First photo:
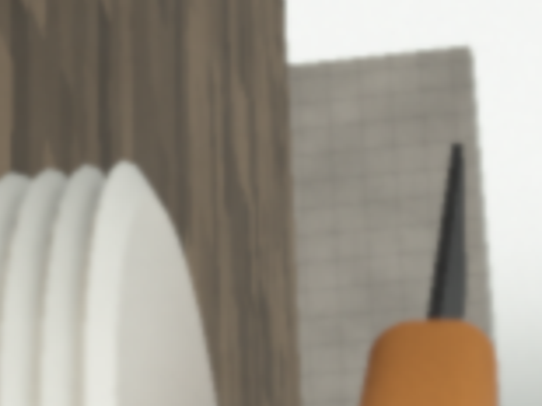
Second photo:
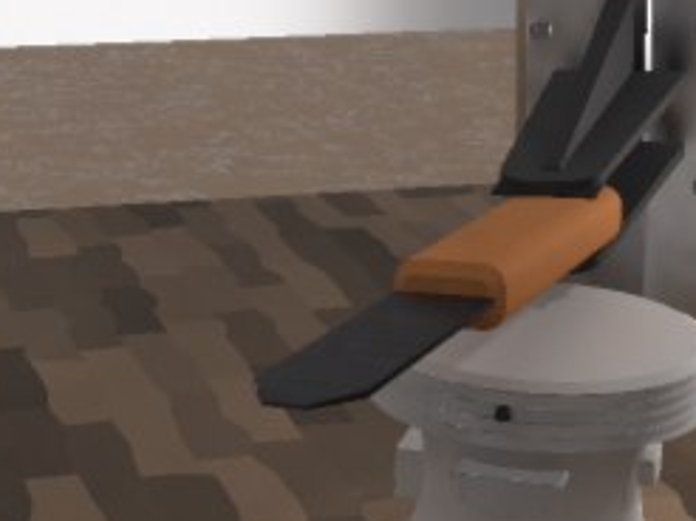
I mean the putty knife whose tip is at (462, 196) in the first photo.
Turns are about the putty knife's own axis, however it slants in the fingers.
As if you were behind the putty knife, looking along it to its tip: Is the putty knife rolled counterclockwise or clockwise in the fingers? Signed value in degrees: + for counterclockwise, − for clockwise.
-1

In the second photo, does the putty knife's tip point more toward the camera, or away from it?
toward

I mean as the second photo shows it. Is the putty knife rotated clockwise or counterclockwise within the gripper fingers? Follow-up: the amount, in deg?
1 deg counterclockwise

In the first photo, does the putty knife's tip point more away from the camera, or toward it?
away
